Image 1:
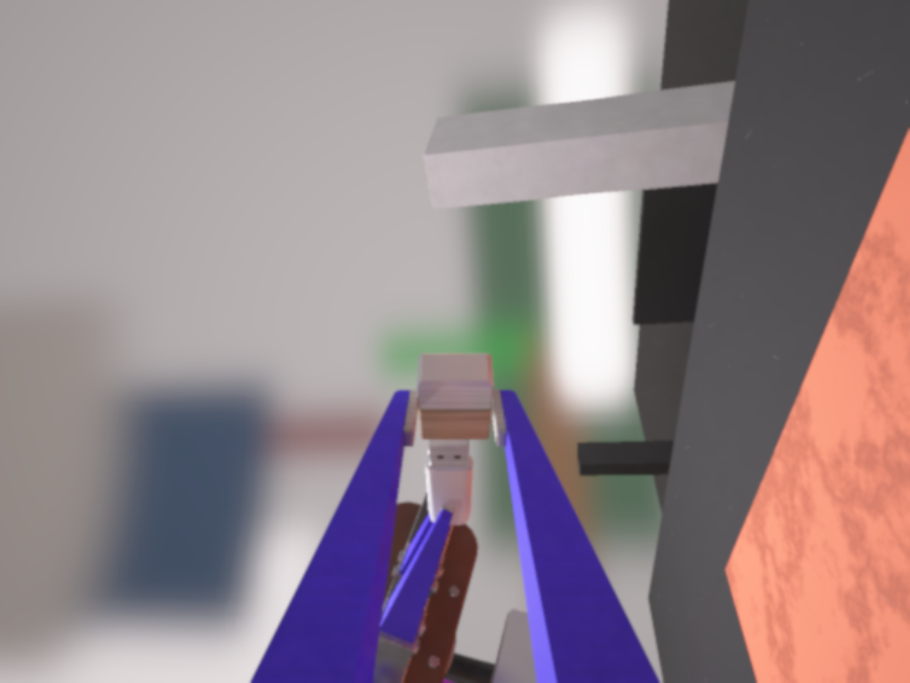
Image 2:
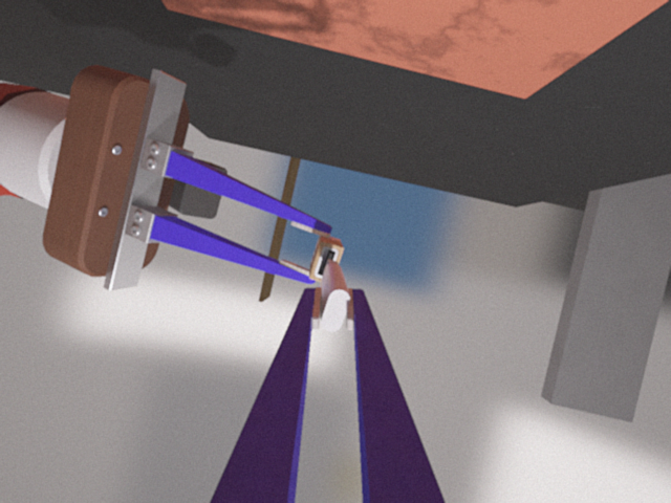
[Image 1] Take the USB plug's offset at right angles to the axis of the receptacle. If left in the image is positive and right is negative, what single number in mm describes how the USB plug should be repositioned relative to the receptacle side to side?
-2 mm
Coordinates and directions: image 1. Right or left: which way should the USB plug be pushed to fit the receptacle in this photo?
It should be pushed to the right.
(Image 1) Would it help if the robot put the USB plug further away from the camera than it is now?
No
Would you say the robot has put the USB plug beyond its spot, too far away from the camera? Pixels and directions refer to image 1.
Yes
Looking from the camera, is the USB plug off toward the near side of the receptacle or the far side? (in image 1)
Far side
